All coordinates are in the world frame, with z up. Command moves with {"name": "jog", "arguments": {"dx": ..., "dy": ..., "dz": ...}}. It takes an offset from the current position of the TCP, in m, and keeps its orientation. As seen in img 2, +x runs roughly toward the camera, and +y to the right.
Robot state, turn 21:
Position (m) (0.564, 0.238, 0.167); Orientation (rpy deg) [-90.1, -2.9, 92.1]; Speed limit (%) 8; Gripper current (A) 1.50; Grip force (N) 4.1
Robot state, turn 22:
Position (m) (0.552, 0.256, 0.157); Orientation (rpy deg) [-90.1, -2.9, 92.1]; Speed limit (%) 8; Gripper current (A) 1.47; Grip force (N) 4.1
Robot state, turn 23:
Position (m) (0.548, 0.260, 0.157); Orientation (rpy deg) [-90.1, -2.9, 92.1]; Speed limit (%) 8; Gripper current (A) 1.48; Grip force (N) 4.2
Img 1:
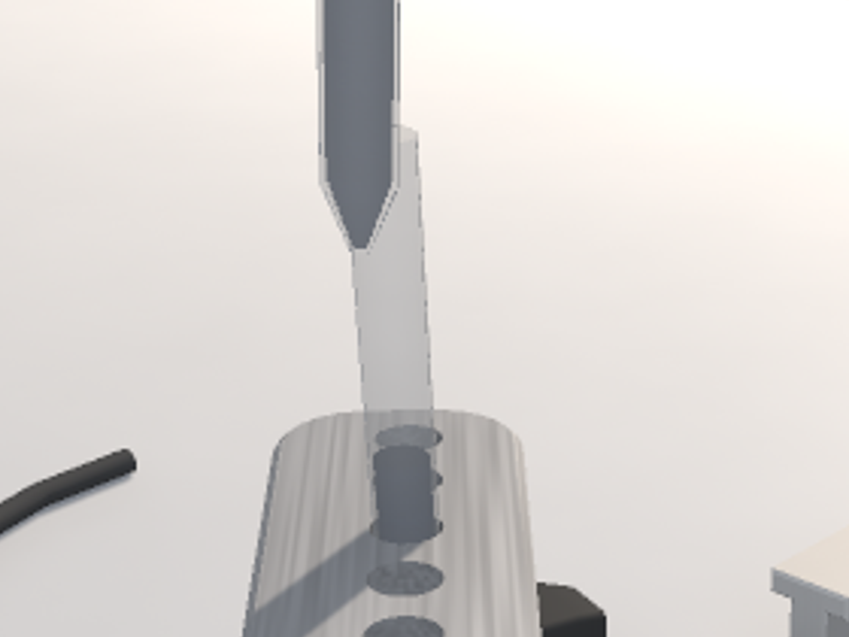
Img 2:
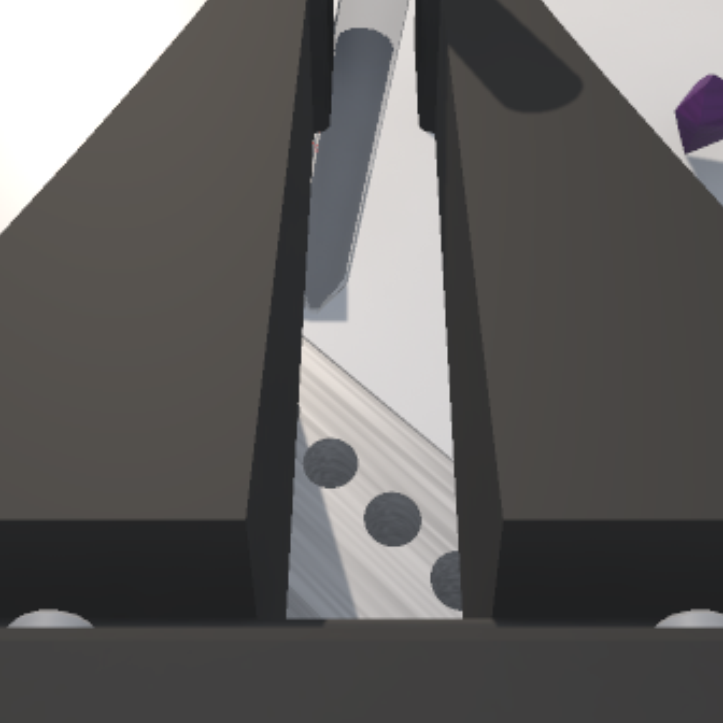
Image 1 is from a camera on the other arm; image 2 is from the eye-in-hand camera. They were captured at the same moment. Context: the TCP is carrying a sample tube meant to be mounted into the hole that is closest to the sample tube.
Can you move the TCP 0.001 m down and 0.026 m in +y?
{"name": "jog", "arguments": {"dx": 0.000, "dy": 0.026, "dz": -0.001}}

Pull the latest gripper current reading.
1.48 A
